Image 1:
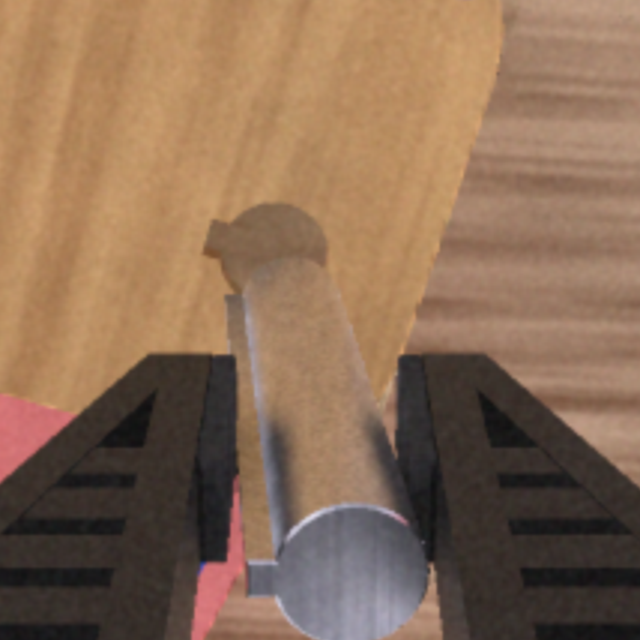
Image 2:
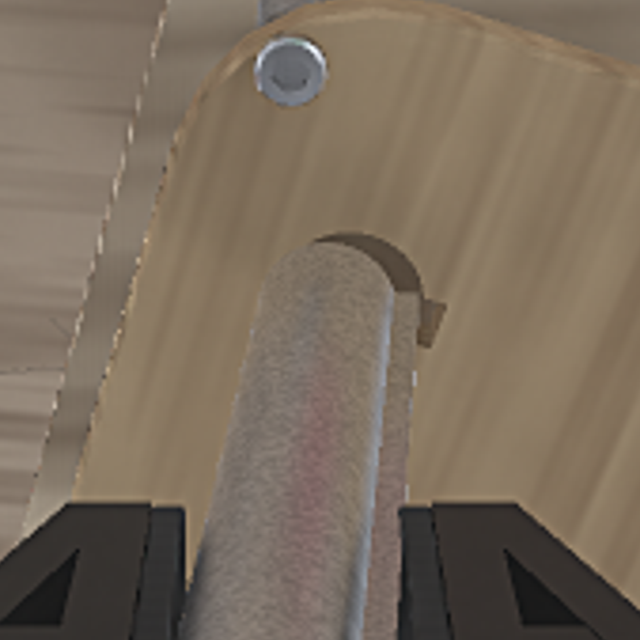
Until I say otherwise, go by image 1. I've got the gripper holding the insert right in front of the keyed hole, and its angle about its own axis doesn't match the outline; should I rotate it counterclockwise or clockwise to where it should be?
Rotate it 17° clockwise.

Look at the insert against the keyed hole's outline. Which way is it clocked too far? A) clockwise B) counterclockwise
B

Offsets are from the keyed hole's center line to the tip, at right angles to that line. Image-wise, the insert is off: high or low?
Low

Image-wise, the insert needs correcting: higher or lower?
Higher

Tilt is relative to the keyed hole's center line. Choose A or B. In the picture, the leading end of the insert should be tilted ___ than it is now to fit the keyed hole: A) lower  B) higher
A

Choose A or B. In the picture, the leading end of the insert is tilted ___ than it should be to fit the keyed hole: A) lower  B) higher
B

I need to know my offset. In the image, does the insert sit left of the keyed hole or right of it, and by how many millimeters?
Right of it, 1 mm

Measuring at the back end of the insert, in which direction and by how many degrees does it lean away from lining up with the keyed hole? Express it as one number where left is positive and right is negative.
-3°

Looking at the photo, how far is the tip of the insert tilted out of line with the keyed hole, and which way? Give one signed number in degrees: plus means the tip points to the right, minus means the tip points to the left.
-3°

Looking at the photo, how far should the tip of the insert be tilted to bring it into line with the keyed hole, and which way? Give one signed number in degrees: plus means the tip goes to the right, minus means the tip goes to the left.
3°
